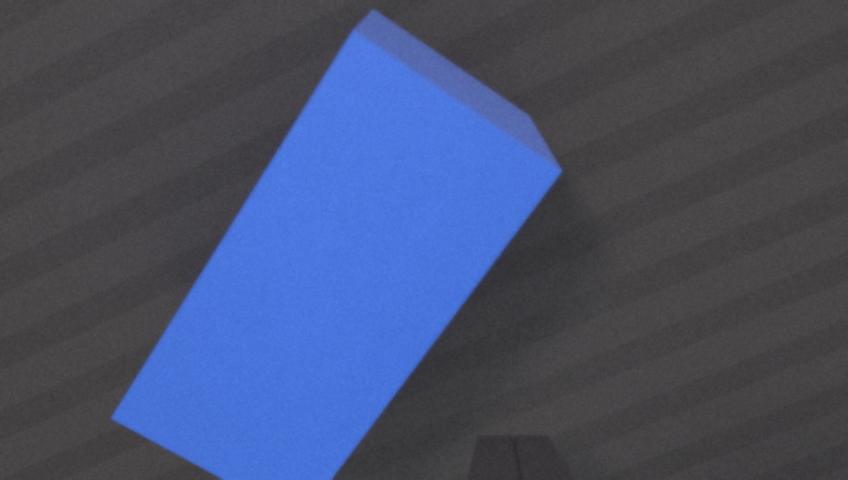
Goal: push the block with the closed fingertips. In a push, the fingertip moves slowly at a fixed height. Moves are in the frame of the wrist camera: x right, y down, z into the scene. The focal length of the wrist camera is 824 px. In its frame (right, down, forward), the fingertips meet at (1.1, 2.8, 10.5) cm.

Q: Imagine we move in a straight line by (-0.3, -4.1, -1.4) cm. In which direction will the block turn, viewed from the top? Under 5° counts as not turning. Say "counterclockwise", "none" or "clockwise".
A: counterclockwise
